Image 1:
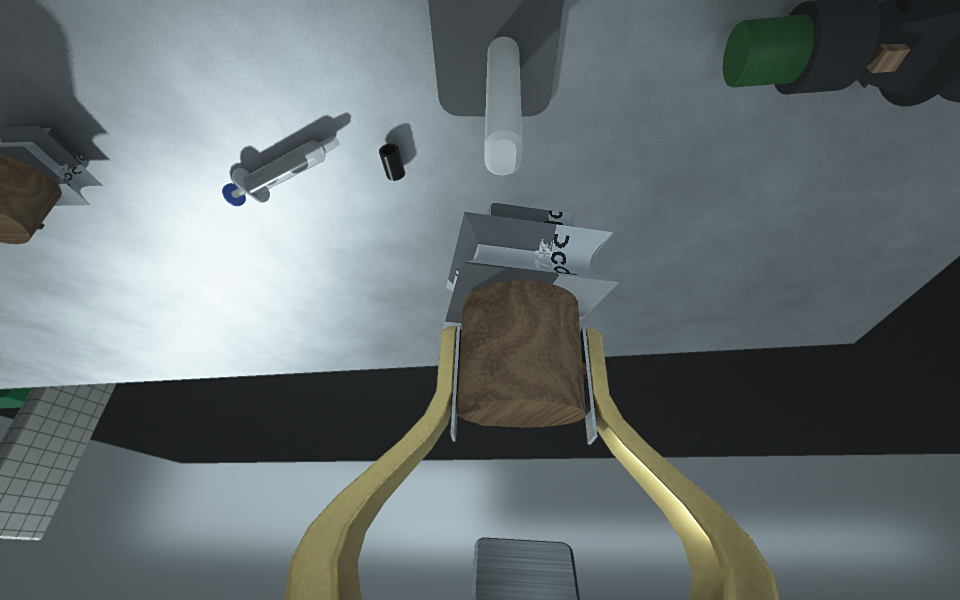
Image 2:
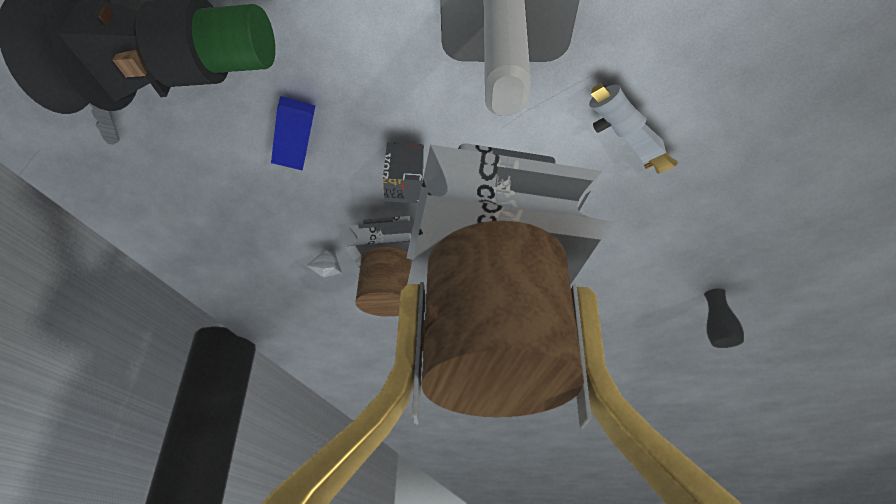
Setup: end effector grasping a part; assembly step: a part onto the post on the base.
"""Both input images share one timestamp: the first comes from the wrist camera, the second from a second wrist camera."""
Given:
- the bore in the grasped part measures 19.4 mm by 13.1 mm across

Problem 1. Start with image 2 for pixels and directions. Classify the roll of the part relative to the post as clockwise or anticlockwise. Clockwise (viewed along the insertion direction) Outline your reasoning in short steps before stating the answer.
Across its leading end, its midline runs from (447, 186) to (537, 198)
Matched to the post, that would run from (447, 192) to (539, 192)
So it's rolled about 11° clockwise
Final answer: Clockwise
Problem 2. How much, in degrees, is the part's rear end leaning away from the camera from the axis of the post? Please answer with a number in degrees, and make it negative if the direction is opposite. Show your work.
If it were straight, the part would be seen about 52° from end-on
It's seen about 47° from end-on
Its rear end leans 52 - 47 = 5° nearer to the camera, so its leading end points further from the camera
Final answer: -5
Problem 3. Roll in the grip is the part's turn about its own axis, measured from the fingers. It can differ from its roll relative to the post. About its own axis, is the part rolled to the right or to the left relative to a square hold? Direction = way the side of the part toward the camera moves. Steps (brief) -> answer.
Across its leading end, its midline runs from (447, 186) to (537, 198)
Square in the fingers, that would run from (447, 192) to (539, 192)
So it's rolled about 11° to the right
Final answer: Right
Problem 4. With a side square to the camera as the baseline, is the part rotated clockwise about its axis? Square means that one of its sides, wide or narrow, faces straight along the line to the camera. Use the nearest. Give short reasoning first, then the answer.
Across its leading end, its midline runs from (447, 186) to (537, 198)
Square to the camera, that would run from (447, 195) to (539, 190)
So it's rolled about 16° clockwise
Final answer: Yes
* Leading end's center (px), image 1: (519, 237)
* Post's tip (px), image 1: (503, 158)
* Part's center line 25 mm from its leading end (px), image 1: (519, 315)
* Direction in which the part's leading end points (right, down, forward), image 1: [0.03, -0.90, 0.44]
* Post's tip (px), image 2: (507, 96)
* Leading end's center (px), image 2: (493, 192)
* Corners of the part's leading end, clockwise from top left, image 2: (459, 141), (557, 156), (520, 234), (437, 223)
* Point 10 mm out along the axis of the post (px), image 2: (508, 122)
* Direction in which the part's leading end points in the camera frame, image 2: [0.02, -0.80, 0.60]
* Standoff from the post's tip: 34.5 mm
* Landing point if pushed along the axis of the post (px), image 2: (491, 96)
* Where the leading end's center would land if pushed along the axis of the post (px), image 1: (517, 158)
